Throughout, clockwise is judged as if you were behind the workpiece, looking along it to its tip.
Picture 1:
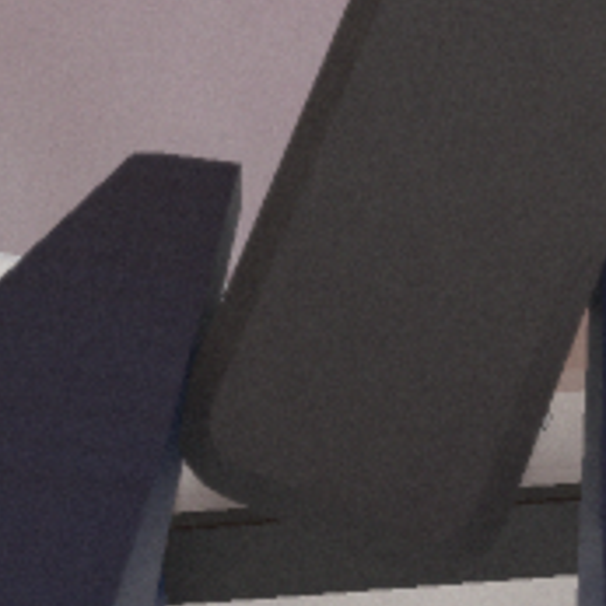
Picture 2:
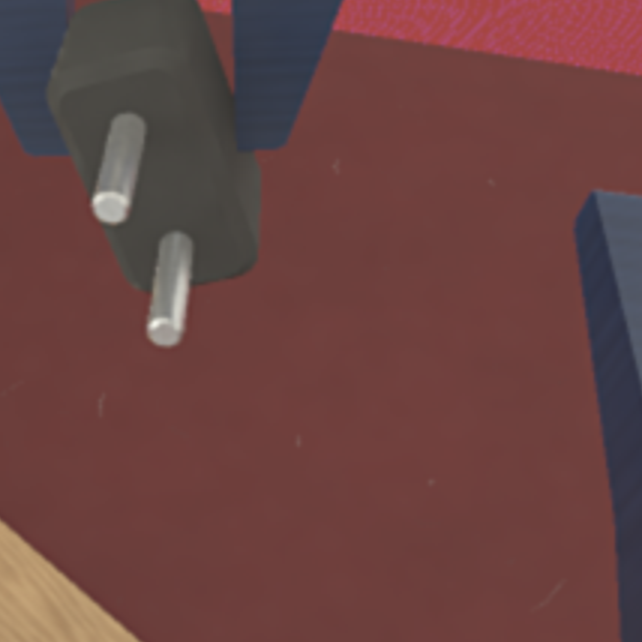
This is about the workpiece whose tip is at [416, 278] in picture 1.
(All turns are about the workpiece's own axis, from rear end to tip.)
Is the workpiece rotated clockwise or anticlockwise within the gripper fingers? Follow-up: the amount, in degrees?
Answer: 14° clockwise

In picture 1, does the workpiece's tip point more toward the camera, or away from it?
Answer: Away
